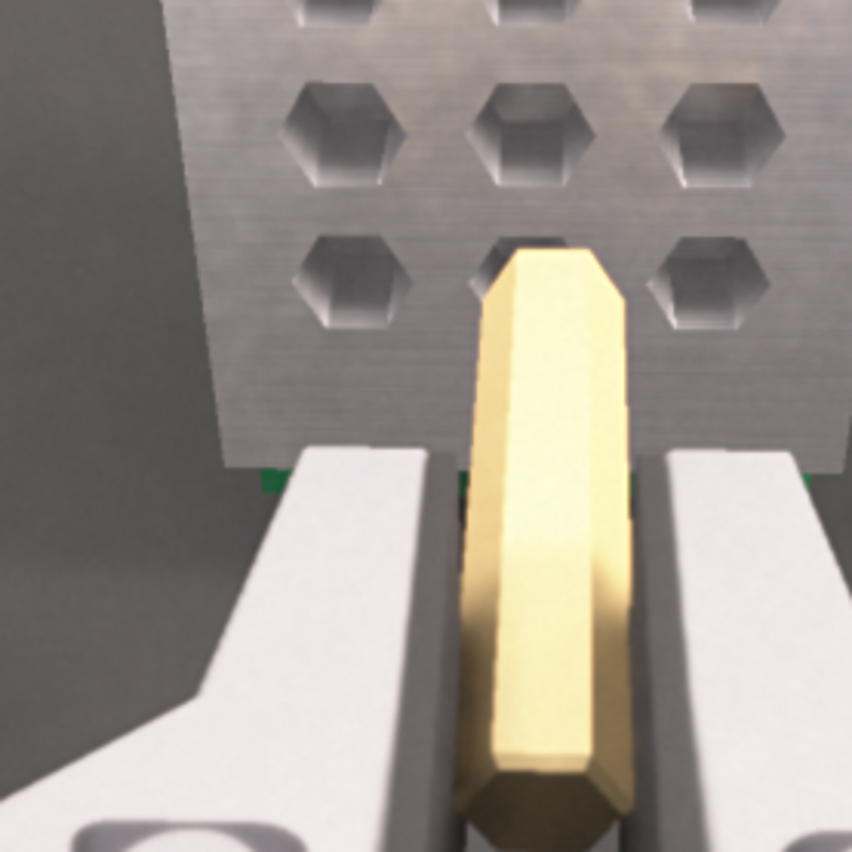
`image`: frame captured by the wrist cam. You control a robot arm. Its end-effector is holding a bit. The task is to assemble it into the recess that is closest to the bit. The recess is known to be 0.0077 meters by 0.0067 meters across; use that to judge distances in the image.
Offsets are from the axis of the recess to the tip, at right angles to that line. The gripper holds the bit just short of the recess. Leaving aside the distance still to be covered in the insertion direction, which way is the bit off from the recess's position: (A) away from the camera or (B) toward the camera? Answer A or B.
A
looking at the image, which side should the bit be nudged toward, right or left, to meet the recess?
left
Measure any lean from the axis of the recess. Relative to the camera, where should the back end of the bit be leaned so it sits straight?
Toward the camera
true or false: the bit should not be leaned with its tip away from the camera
false
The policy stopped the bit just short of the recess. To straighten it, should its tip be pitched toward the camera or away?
Its tip should be pitched away from the camera.
